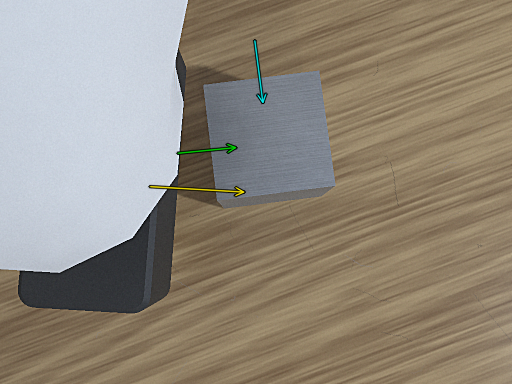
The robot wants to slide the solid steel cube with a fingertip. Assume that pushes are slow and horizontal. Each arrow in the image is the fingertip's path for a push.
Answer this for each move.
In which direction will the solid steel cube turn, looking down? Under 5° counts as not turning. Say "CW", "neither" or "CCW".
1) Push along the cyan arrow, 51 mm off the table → neither
